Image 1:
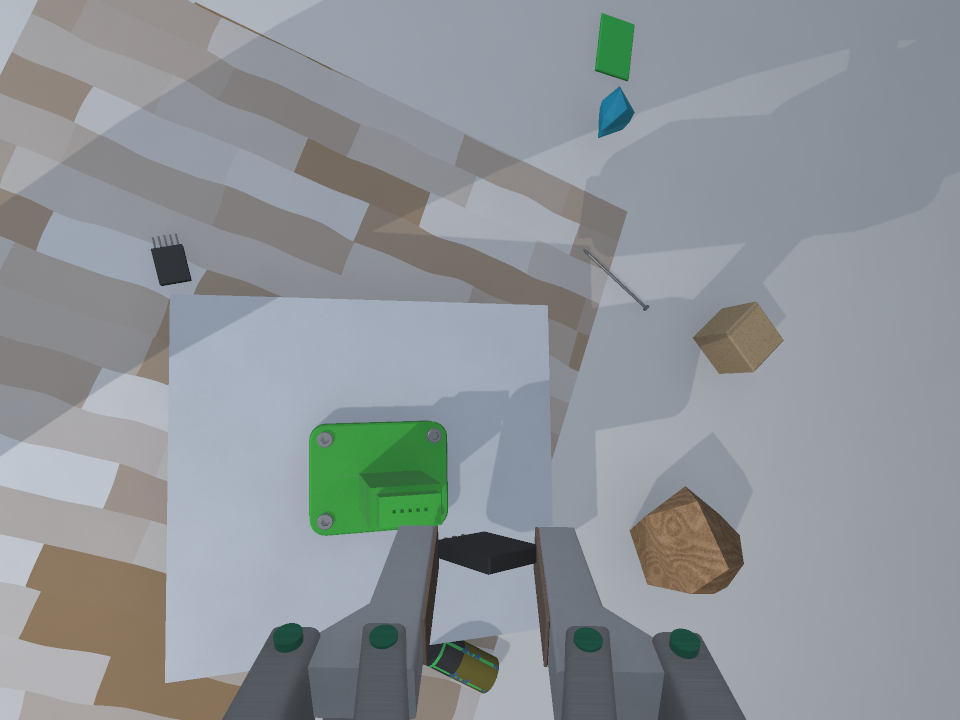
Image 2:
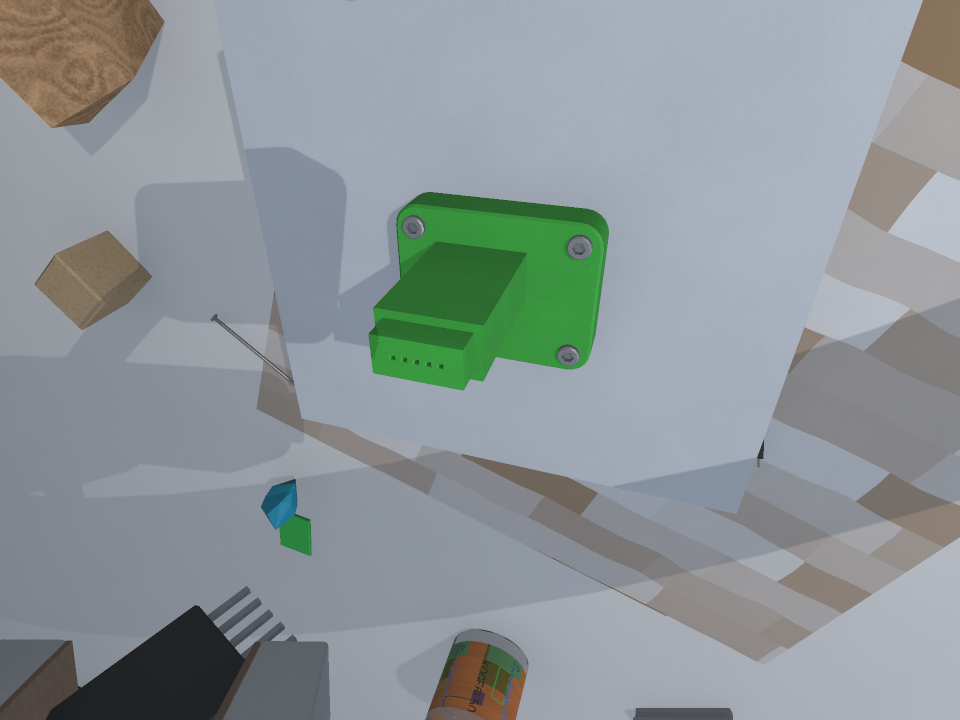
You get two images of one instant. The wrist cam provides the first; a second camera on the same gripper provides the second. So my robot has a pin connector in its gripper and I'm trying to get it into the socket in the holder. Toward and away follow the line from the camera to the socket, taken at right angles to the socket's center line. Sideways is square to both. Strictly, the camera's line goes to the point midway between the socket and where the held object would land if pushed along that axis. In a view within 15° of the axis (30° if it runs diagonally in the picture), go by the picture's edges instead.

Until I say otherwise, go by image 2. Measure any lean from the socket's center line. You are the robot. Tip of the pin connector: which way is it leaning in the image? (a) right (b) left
a
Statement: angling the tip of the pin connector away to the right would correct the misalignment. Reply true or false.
false
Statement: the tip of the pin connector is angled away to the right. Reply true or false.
true
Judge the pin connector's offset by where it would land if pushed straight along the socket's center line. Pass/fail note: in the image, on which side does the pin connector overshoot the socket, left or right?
Right
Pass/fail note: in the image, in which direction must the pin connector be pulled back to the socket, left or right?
Left
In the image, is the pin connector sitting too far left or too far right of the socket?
Right
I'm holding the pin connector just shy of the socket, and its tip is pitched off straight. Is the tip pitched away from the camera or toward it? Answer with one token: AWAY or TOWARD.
TOWARD
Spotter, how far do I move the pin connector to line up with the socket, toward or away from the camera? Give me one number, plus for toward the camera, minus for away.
+2.1 mm
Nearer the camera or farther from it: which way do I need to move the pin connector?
Nearer the camera.
